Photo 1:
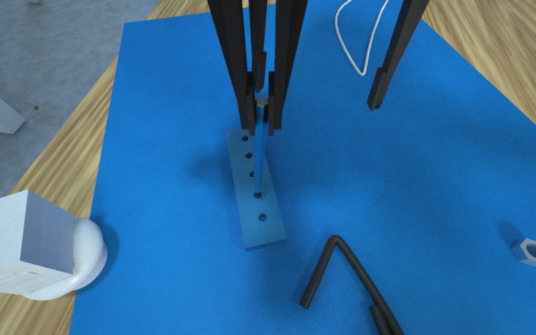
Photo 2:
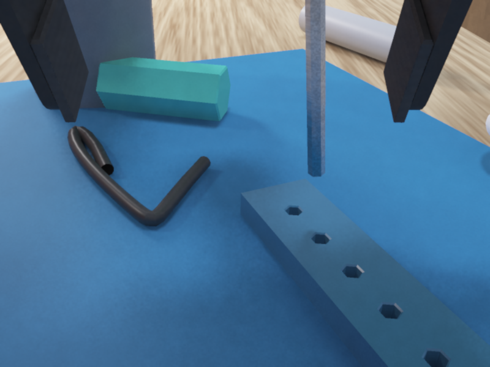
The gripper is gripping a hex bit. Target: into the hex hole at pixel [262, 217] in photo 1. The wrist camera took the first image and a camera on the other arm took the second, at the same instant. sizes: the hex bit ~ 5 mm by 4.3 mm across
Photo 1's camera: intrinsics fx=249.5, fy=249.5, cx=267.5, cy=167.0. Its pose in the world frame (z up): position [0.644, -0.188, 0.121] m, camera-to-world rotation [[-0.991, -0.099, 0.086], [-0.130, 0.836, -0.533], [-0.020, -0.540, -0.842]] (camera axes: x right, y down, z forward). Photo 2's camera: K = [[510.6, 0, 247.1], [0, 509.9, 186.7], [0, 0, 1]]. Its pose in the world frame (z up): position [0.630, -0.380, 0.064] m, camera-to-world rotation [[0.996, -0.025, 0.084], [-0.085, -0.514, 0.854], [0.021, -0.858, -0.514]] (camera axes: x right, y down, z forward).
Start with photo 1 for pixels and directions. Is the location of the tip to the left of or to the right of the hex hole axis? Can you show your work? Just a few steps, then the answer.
Tip at [257, 189], hex hole at [262, 217]
Gap along the axis ≈ 18.7 mm
Pushed straight in, it lands at [258, 202]
Its miss has a component of 2.2 px to the left
Scale that way ≈ 1.58 px/mm
Offset = 2.2 / 1.58 = 1.4 mm
=> left

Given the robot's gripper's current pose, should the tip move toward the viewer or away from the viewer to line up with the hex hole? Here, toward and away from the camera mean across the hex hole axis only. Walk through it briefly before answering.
Photo 1: tip at [257, 189], hex hole at [262, 217]
Photo 2: tip at [316, 173], hex hole at [293, 210]
Let g be the gap along the axis, d the offset away from photo 1's camera, and s the offset to the right in photo 1
s ≈ -1.4 mm
In photo 1 it looks 16.1 mm out along the axis: 0.37 g + 0.93 d + 0.01 s = 16.1
In photo 2 it looks 11.0 mm out along the axis: 0.84 g - 0.49 d - 0.24 s = 11.0
Solving: g = 18.5 mm, d = 10.0 mm
=> toward

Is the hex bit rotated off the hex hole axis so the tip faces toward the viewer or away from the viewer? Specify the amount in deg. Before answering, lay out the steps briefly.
If it were straight, the hex bit would be seen about 28° from end-on
It's seen about 24° from end-on
Its tail end leans 28 - 24 = 4° toward the viewer, so its tip points away from the viewer
=> 4 degrees away

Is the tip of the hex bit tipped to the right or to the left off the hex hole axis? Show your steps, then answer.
Tip at [257, 189]
50 mm back along its center line: [260, 139]
If it were straight, that would be at [250, 133]
The difference has a component of 8.9 px to the right
At about 2.44 px/mm, that's 8.9 / 2.44 = 3.6 mm
Its tail end leans asin(3.6 / 50) = 4° that way, so its tip points to the left
=> left
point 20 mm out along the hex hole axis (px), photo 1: [261, 203]
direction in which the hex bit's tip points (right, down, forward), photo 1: [-0.06, 0.49, 0.87]
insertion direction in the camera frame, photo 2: [-0.02, 0.86, 0.51]
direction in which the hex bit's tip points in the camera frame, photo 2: [0.07, 0.88, 0.48]
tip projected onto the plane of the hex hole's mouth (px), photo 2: [311, 226]
